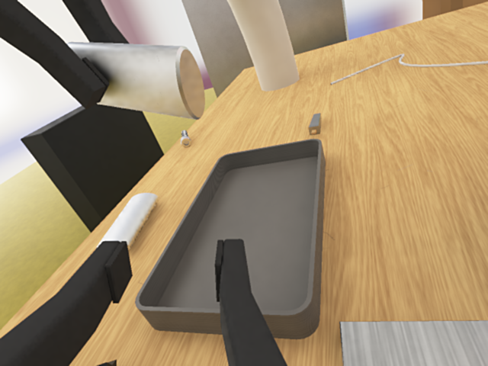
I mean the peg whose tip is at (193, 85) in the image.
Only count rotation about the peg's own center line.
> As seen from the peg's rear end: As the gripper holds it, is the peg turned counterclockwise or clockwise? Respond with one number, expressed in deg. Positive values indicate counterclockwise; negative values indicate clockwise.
-6
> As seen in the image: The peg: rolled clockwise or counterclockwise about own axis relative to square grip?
counterclockwise
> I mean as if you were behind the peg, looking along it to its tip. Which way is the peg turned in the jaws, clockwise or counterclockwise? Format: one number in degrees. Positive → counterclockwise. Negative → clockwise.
-6
